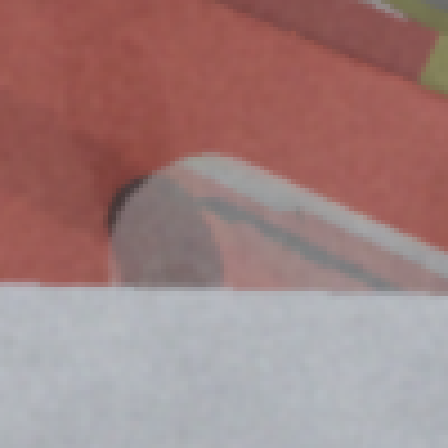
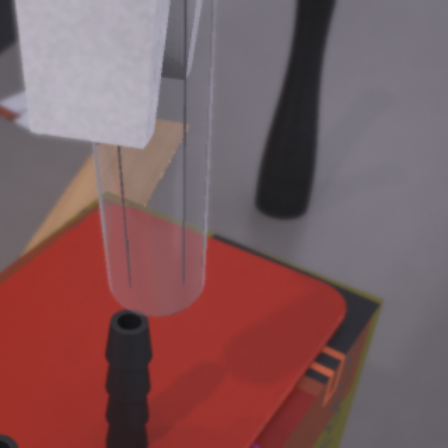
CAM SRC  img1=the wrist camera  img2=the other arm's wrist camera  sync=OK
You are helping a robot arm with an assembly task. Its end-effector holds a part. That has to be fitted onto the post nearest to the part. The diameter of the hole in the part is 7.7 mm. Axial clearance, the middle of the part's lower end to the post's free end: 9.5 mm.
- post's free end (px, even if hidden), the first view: x=180, y=287
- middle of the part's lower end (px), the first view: x=205, y=256
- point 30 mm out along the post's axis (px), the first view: x=221, y=384
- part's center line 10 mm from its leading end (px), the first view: x=258, y=285
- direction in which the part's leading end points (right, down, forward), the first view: [-0.41, -0.26, 0.88]
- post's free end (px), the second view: x=129, y=321
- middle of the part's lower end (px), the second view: x=156, y=278
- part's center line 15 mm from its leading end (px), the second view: x=153, y=202
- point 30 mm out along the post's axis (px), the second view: x=133, y=136
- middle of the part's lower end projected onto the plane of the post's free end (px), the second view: x=154, y=329
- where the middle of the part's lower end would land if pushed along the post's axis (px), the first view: x=193, y=231
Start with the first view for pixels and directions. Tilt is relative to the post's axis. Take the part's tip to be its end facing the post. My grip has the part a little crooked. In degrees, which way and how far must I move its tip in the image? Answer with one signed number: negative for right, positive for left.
-14°
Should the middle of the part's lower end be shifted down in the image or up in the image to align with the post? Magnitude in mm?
3.9 mm down
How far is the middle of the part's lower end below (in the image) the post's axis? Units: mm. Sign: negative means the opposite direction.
-3.9
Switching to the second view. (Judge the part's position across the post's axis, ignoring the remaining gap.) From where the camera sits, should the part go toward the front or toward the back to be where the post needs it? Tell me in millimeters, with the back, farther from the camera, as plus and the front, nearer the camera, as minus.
+1.6 mm
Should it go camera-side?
No.
